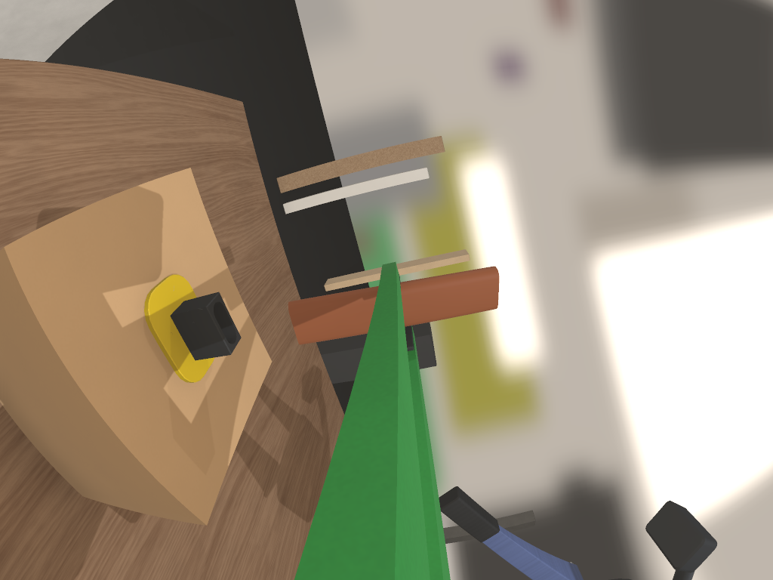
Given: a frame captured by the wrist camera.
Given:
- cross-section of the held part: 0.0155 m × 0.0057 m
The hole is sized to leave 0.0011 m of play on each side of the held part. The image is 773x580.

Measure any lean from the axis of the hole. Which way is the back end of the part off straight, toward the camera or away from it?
Away from the camera, by 10.9°.
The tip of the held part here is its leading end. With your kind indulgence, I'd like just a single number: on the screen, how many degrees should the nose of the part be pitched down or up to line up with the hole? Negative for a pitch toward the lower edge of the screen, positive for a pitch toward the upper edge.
-1.8°
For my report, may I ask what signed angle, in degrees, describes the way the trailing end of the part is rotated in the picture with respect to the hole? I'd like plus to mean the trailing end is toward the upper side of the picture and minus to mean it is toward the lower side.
-1.8°
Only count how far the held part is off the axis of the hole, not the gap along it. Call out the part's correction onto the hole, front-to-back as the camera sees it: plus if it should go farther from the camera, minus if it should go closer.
+9.1 mm
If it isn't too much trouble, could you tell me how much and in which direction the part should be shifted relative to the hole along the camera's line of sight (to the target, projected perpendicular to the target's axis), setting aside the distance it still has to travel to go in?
9.1 mm away from the camera
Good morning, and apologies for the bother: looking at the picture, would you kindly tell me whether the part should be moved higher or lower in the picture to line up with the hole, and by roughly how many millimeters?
Higher, by 4.8 mm
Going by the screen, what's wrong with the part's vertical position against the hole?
It's low
